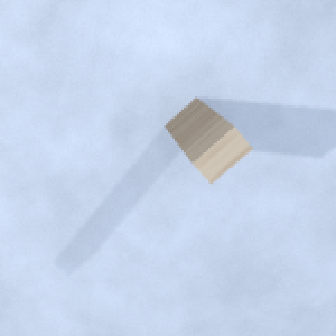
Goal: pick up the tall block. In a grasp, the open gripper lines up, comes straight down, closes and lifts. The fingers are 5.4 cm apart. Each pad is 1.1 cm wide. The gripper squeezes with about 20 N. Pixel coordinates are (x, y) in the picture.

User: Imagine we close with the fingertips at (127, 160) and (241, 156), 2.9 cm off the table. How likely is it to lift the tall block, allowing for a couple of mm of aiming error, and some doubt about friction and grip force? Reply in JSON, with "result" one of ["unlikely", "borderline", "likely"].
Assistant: {"result": "unlikely"}
